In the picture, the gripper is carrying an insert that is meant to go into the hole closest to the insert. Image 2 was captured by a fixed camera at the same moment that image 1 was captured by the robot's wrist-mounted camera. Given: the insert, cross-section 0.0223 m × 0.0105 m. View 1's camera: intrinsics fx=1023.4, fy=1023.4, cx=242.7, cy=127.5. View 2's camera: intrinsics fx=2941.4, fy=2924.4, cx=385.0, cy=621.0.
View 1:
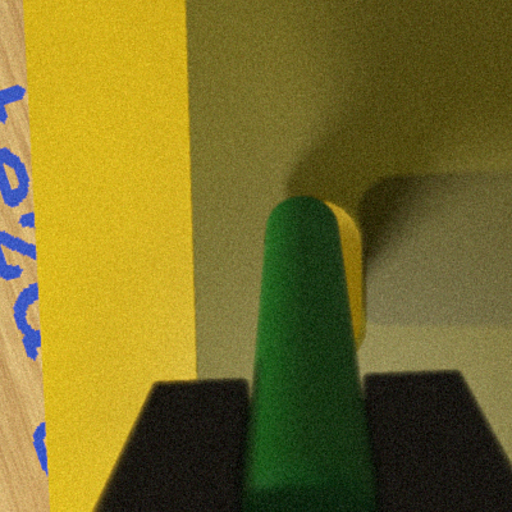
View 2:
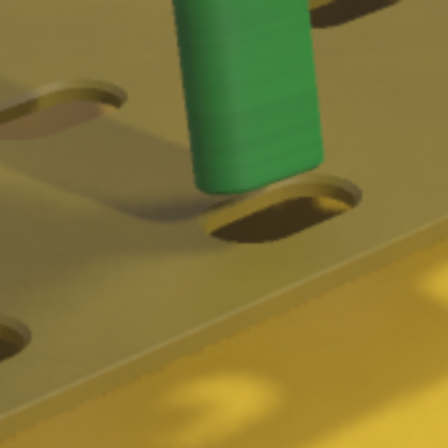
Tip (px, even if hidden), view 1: [304, 268]
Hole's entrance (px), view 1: [315, 283]
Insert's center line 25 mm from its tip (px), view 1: [306, 339]
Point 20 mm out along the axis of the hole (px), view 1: [288, 327]
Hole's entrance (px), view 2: [281, 207]
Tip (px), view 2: [261, 177]
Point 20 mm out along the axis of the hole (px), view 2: [278, 80]
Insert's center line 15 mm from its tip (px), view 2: [249, 74]
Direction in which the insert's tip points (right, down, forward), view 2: [0.10, 0.92, 0.38]
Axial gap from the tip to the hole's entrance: 6.3 mm
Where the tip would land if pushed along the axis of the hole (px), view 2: [262, 217]
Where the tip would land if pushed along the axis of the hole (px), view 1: [312, 256]
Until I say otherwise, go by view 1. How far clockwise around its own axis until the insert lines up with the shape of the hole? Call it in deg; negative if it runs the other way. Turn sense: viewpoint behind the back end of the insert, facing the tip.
2
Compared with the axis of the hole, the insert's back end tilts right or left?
Right
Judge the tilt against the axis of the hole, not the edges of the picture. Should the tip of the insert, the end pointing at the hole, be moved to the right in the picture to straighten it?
Yes
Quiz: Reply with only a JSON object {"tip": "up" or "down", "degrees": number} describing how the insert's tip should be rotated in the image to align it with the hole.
{"tip": "down", "degrees": 3}
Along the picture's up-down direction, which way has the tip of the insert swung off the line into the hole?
Upward
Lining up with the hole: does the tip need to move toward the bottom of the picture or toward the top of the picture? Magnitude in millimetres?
Down, 4.2 mm
